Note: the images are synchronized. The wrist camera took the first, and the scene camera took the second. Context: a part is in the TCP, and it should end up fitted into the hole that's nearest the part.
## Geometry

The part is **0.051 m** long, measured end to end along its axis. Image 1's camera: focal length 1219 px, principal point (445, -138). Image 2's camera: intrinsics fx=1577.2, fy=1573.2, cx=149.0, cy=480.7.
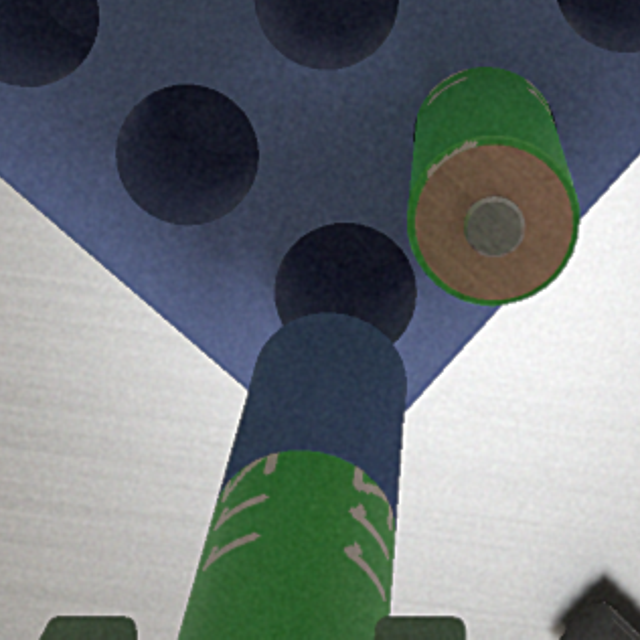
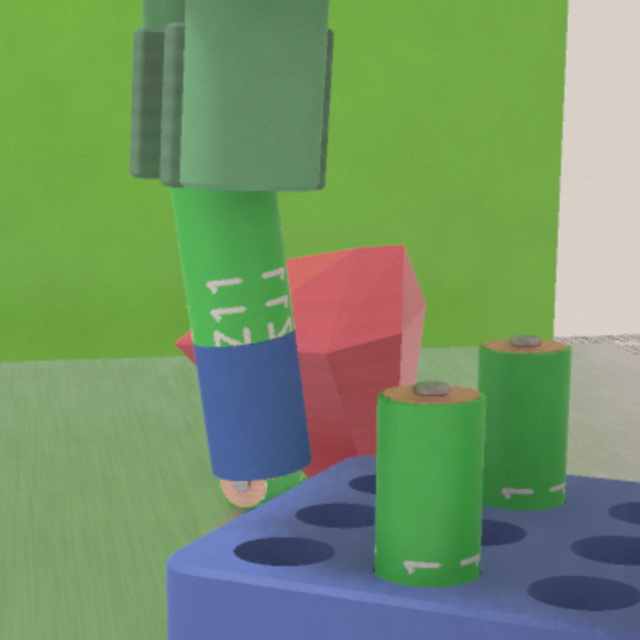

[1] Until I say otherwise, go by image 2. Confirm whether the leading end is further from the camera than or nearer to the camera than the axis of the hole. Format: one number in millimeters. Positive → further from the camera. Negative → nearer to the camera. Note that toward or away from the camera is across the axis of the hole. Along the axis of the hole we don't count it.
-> -1
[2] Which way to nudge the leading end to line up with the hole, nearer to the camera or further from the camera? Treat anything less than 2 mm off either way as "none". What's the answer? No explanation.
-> none
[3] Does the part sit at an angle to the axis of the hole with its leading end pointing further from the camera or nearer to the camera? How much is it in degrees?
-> Further, 2°
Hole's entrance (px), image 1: (345, 292)
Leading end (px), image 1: (330, 380)
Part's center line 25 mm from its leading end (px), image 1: (293, 588)
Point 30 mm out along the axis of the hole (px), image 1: (312, 447)
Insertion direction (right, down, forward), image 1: [0.00, -0.05, 1.00]
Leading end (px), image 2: (262, 468)
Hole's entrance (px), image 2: (284, 551)
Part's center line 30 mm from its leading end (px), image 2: (233, 259)
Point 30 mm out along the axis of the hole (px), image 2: (284, 346)
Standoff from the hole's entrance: 13 mm
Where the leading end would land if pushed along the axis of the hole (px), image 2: (262, 552)
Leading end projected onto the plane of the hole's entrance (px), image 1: (342, 322)
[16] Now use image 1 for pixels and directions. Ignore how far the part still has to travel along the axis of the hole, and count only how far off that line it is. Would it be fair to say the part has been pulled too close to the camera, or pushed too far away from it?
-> pushed
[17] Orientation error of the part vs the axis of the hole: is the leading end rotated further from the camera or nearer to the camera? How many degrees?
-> Nearer, 8°
